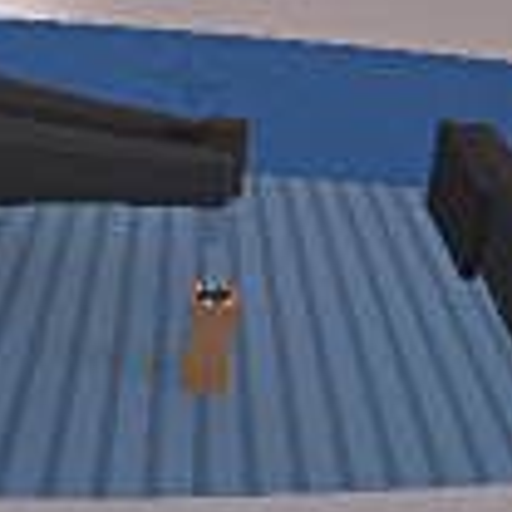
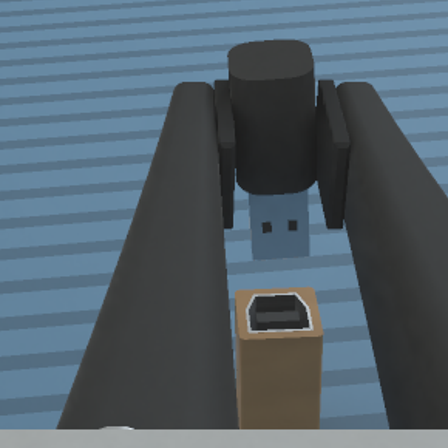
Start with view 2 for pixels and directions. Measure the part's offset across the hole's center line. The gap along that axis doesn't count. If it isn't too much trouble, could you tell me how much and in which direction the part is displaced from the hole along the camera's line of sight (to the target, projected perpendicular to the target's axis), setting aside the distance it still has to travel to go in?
2 mm toward the camera
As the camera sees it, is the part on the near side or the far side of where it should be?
the near side
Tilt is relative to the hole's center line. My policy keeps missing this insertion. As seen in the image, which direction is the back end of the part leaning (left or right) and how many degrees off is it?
Left, 2.8 degrees
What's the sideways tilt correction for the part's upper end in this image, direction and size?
Right, 2.8°
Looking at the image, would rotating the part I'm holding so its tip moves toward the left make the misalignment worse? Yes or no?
No
